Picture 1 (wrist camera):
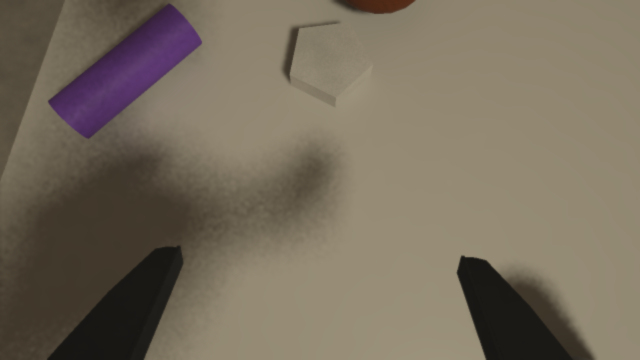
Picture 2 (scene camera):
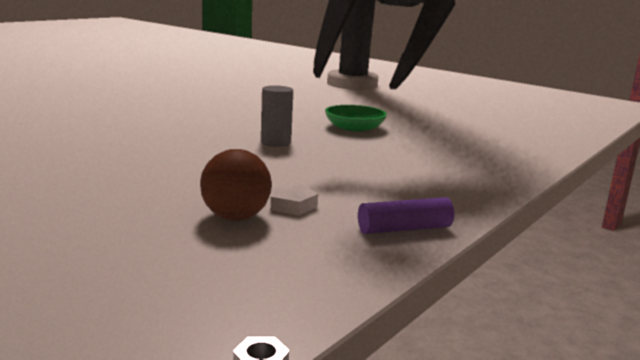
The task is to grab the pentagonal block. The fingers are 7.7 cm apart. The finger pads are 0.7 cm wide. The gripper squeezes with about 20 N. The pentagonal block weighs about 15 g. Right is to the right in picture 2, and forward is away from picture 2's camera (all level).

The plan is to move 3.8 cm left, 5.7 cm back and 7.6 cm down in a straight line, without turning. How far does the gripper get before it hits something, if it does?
All the way
